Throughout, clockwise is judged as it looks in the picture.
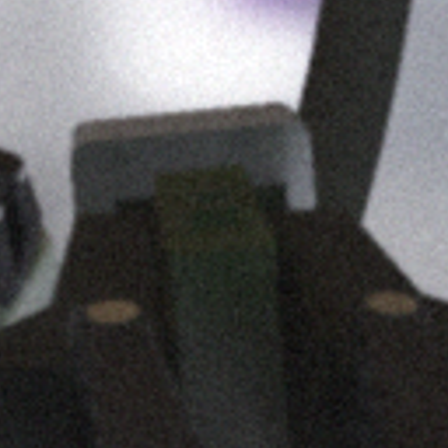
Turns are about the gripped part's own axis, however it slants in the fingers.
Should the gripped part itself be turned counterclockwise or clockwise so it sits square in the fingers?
Clockwise

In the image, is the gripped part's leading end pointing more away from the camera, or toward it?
Away
